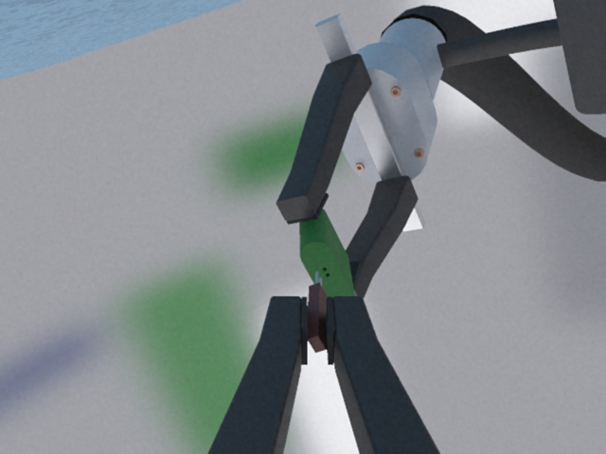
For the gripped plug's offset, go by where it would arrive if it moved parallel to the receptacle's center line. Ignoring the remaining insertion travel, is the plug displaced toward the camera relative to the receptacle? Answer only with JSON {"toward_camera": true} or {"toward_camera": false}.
{"toward_camera": true}
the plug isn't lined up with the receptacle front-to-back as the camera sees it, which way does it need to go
back, away from the camera
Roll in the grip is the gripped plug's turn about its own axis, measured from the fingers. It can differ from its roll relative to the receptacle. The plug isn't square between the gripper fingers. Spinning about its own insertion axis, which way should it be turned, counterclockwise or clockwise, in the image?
clockwise
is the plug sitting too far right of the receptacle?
no
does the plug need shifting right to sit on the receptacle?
yes
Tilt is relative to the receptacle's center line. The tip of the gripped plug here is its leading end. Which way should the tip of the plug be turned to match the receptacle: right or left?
Left
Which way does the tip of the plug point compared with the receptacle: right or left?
Right
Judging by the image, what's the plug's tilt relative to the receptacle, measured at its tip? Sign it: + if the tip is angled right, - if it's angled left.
4°
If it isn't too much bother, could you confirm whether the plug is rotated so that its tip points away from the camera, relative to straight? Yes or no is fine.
No
